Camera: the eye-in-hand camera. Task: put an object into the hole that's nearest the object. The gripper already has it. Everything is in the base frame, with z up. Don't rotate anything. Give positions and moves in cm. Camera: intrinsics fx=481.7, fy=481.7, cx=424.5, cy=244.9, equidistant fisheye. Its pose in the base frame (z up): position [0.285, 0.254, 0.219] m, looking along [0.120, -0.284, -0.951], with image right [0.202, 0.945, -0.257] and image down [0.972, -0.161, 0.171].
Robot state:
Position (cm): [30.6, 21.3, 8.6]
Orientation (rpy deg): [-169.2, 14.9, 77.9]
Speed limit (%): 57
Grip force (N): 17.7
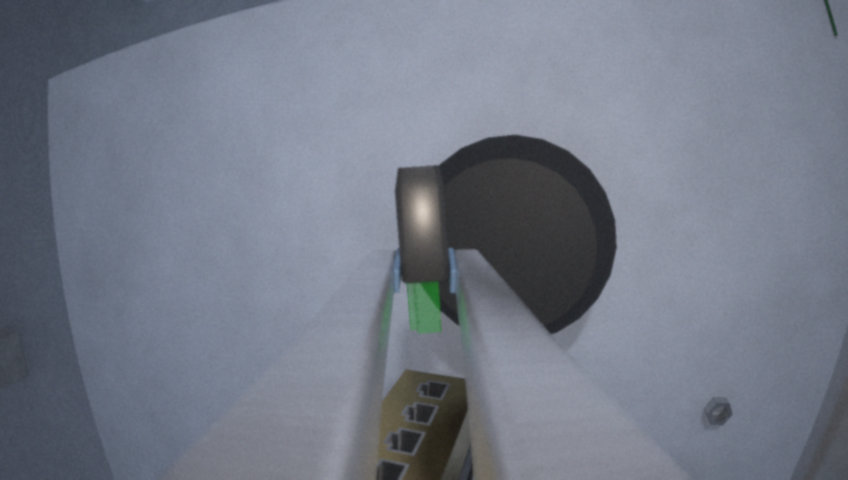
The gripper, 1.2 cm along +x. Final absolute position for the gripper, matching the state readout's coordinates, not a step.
[31.8, 21.3, 8.6]
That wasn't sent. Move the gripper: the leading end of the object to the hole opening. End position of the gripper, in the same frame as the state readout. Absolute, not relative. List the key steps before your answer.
Now at [30.6, 21.3, 8.6]
Move by [3.8, -1.6, 0.0]
x: 30.6 + 3.8 = 34.4
y: 21.3 - 1.6 = 19.7
z: 8.6 + 0.0 = 8.6
=> [34.4, 19.7, 8.6]
